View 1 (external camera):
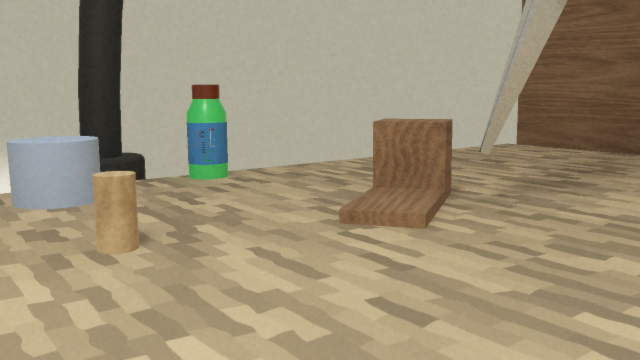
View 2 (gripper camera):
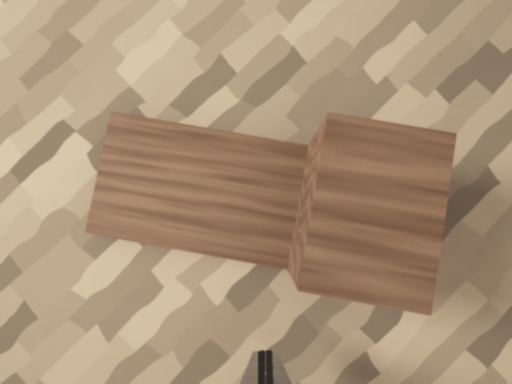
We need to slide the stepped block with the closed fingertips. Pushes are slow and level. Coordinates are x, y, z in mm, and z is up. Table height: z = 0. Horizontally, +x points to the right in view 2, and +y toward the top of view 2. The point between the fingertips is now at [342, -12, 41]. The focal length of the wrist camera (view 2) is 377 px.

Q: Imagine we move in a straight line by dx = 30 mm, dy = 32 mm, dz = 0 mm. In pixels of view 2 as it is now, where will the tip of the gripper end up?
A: [345, 271]

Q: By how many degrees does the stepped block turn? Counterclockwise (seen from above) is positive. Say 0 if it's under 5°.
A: 9

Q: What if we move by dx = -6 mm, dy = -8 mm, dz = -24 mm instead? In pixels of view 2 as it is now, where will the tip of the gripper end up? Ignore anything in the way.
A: [250, 355]

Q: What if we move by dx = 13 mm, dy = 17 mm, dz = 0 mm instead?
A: [299, 311]

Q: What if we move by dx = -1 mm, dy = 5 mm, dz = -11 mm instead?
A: [261, 334]
